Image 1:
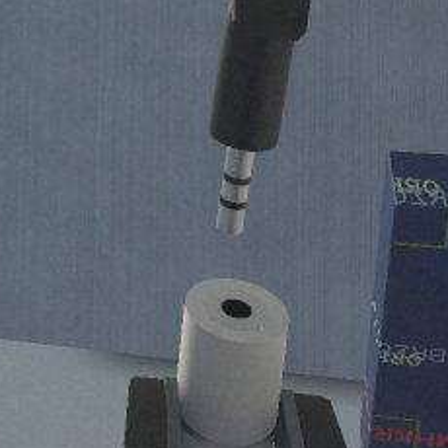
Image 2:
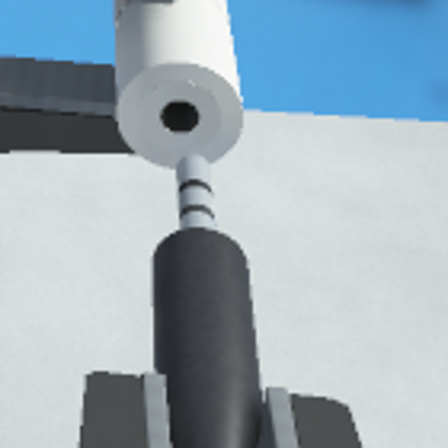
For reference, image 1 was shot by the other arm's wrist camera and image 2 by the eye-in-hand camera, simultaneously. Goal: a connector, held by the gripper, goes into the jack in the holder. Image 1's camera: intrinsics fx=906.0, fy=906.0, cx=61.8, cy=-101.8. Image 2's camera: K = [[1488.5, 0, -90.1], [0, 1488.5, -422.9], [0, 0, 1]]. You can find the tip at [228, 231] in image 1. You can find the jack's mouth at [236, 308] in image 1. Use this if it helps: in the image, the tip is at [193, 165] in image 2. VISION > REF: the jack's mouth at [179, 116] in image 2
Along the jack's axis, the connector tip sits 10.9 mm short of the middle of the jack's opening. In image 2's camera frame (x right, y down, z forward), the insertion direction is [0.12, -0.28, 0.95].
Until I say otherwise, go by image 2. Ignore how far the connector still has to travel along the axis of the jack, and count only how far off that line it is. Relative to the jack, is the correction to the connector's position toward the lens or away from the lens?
Away from the lens
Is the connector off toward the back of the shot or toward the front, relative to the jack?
Toward the front
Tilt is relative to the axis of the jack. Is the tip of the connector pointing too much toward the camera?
Yes
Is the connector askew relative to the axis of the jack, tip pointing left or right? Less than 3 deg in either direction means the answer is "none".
none
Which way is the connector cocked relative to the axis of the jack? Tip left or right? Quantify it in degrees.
1 deg right
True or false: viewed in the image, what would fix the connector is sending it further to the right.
False
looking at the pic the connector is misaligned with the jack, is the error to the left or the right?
to the right
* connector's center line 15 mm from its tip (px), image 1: [244, 128]
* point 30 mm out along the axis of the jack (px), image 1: [259, 101]
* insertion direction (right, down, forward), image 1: [-0.07, 0.98, 0.18]
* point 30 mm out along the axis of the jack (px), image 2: [198, 319]
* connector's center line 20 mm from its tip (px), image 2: [203, 315]
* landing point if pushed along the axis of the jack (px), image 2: [186, 100]
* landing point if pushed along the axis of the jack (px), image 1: [220, 304]
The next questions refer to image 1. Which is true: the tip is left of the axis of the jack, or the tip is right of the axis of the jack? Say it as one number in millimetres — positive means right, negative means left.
-2.1
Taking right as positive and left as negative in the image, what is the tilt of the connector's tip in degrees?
-2°
